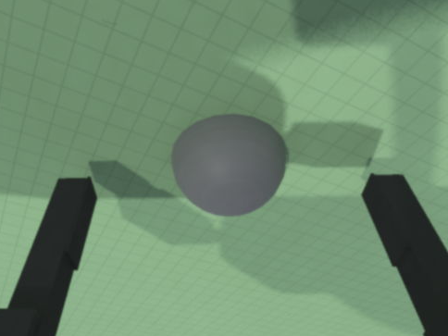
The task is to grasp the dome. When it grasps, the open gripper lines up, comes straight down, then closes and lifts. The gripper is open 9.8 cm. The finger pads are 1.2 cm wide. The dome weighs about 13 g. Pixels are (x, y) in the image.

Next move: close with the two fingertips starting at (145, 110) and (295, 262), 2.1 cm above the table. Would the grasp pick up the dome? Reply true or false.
false
